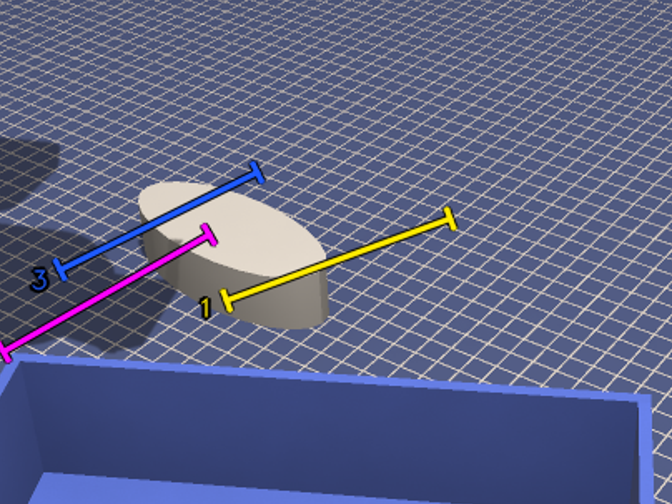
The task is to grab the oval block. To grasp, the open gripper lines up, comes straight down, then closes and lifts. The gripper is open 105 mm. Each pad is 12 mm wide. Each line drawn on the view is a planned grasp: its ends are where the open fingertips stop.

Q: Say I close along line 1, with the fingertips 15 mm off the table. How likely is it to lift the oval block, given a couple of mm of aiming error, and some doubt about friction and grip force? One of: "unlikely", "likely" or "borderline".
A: unlikely
